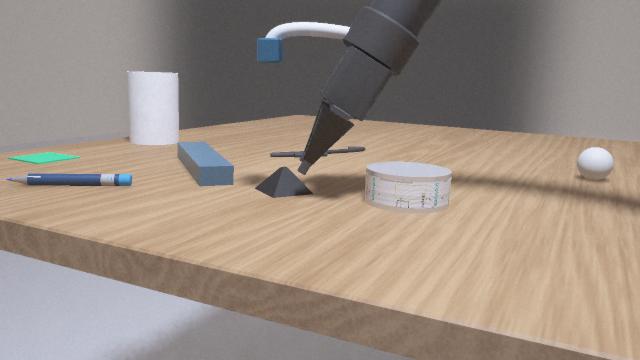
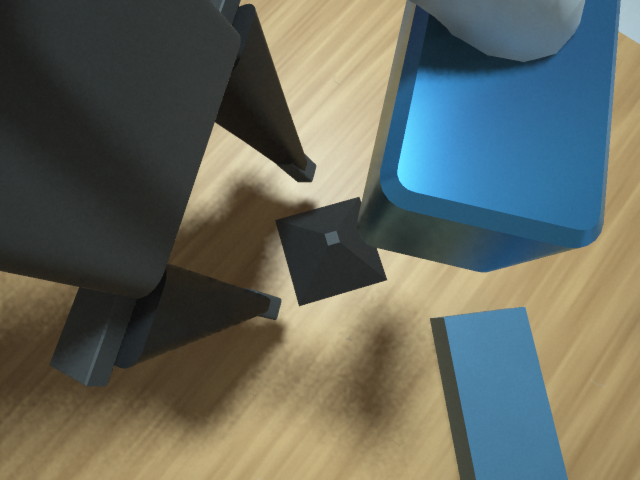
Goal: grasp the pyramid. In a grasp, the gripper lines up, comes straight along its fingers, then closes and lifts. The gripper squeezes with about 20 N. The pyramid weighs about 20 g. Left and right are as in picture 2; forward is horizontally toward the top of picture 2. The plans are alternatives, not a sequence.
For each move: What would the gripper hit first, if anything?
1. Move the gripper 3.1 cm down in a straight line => The table
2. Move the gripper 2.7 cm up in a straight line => Nothing
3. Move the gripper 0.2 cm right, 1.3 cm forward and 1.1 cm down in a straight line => Nothing
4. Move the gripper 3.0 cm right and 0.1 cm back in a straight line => Nothing
